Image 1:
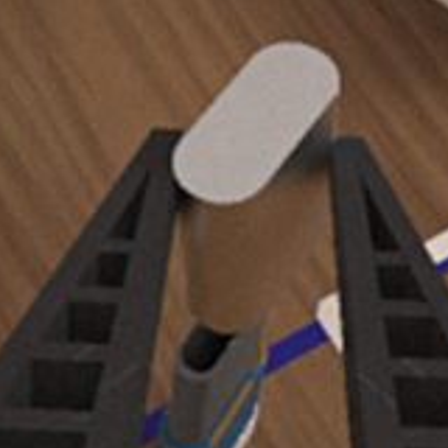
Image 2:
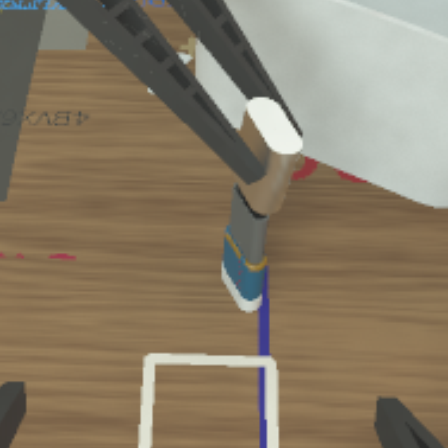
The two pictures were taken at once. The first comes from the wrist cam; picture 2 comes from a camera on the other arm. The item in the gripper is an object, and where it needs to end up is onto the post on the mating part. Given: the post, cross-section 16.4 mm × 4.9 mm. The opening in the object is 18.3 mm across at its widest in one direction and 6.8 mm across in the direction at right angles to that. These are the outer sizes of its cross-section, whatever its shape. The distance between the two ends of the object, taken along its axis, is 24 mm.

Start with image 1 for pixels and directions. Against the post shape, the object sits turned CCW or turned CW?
CW
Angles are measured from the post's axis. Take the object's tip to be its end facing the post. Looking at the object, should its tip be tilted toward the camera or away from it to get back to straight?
away
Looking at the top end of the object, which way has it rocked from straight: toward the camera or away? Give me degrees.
Away from the camera, 5°
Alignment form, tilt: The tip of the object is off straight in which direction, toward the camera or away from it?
The tip is off straight by 5° toward the camera.
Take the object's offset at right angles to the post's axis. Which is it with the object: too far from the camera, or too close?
Too far from the camera, 2.9 mm.
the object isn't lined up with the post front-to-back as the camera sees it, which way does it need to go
forward, toward the camera
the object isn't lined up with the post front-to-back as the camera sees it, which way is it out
back, away from the camera
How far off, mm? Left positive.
-2.8 mm
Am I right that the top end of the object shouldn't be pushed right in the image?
No
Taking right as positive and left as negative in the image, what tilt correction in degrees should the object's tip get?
-6°
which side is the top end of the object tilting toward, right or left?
left
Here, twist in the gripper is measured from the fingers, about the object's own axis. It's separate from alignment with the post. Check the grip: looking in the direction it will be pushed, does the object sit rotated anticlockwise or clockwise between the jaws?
It sits rotated clockwise between the jaws.
